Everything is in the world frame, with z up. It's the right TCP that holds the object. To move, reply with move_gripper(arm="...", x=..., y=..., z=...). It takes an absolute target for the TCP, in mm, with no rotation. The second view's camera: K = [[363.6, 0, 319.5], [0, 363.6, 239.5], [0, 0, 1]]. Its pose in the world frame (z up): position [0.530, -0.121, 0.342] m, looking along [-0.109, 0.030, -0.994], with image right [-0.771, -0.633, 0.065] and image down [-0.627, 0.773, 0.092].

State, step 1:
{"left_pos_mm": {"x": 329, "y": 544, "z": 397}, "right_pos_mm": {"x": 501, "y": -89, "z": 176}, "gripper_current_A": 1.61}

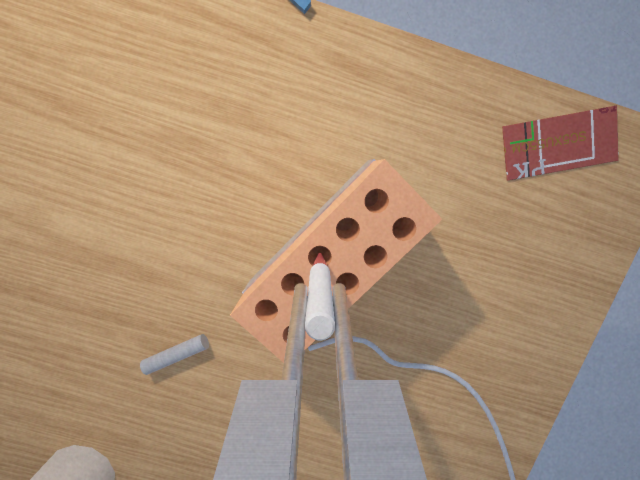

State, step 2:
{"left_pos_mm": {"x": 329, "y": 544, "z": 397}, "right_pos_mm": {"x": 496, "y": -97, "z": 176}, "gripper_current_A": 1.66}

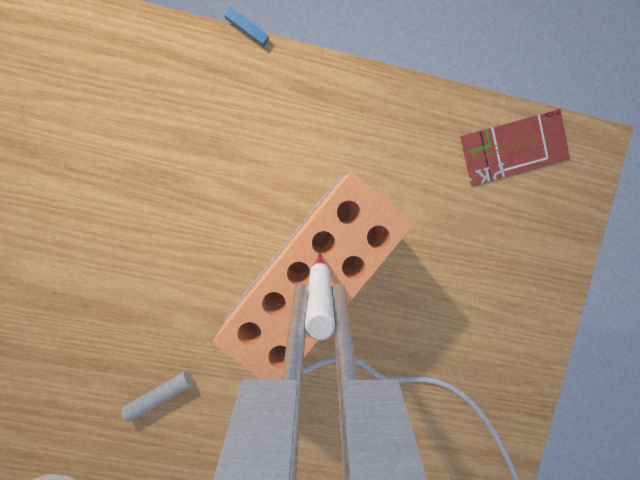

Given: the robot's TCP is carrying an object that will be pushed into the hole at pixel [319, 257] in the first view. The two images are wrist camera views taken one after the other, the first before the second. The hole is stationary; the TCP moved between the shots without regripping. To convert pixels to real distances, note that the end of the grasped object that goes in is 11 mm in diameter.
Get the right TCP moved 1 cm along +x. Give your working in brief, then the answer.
Now at {"x": 496, "y": -97, "z": 176}
Move by {"x": 10, "y": 0, "z": 0}
x: 496 + 10 = 506
y: -97 + 0 = -97
z: 176 + 0 = 176
=> move_gripper(arm="right", x=506, y=-97, z=176)
